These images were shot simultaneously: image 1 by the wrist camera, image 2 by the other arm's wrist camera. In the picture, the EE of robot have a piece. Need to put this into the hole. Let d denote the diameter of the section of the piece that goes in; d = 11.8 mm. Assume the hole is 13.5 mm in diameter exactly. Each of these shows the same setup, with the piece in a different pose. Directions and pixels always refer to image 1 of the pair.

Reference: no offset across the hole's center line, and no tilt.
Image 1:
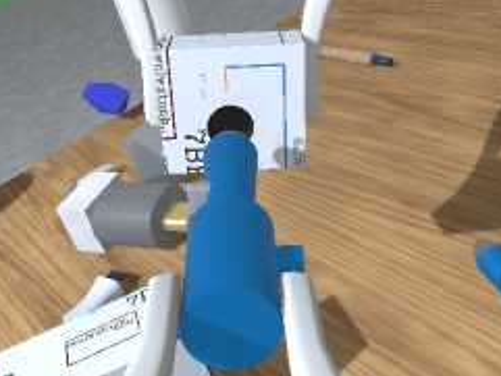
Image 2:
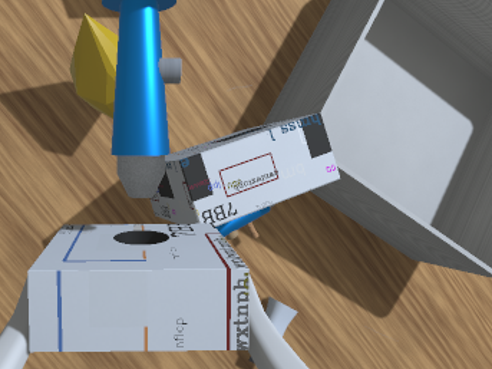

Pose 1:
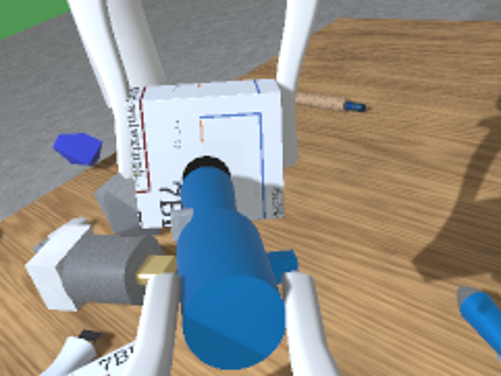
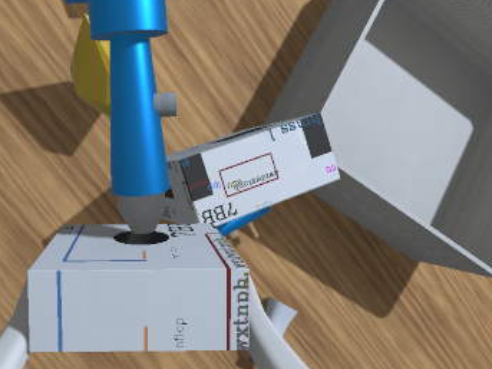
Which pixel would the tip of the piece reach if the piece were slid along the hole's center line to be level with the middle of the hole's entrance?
[204, 178]
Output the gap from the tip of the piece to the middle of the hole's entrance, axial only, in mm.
1.9 mm
